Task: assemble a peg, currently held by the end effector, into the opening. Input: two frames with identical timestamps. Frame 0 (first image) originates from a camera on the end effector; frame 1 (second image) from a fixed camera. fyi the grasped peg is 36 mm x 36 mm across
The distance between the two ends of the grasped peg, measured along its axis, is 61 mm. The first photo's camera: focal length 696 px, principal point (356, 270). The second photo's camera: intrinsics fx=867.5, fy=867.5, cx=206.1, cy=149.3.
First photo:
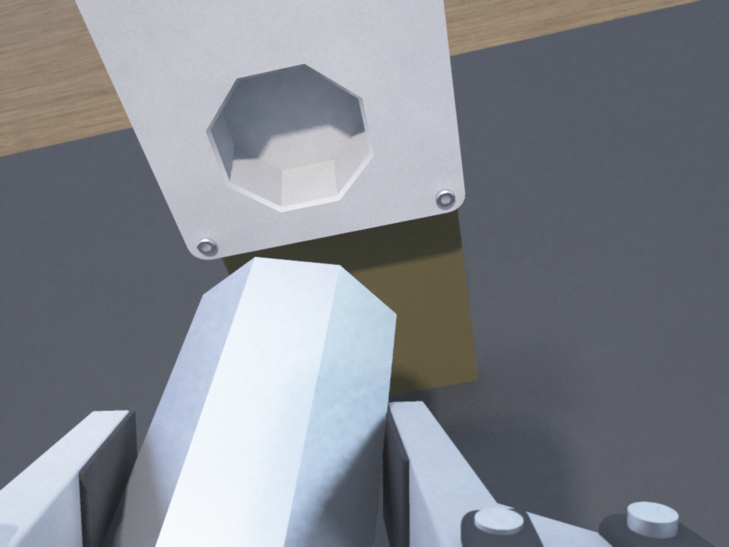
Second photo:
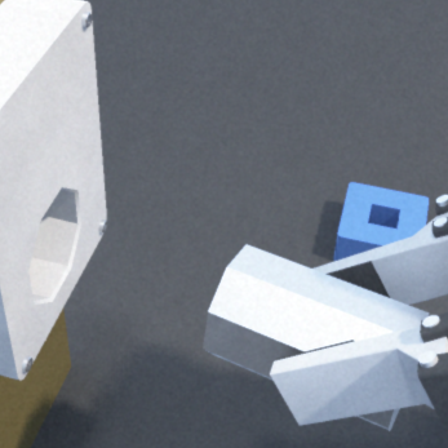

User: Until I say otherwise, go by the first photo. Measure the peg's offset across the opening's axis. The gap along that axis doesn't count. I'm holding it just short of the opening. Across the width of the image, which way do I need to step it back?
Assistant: To the left.
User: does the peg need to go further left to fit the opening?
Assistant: yes
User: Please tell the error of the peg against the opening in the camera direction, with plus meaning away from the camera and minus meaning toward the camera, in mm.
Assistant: +6.1 mm
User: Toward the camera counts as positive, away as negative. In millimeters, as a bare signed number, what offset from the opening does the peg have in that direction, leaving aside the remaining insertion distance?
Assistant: -6.1
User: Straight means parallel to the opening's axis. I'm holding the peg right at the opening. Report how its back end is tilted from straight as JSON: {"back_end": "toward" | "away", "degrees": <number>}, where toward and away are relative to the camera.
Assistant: {"back_end": "away", "degrees": 2}
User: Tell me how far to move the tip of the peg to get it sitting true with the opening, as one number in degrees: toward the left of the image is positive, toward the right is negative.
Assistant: 10°
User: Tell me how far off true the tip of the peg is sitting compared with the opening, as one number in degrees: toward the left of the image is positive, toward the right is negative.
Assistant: -10°
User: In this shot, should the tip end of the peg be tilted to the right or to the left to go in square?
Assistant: It should be tilted to the left.
